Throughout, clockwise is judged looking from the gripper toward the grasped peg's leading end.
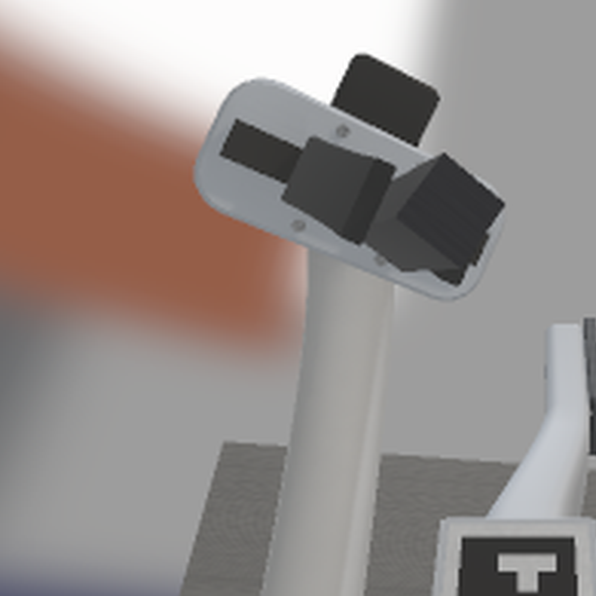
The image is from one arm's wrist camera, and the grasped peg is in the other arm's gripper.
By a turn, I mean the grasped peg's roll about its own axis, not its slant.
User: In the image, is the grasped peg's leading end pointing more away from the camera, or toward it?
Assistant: toward
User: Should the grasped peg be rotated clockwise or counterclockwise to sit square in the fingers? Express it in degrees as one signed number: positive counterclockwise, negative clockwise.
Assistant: -14
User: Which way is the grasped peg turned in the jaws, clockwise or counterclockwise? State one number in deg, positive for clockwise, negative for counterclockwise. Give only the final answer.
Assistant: -14
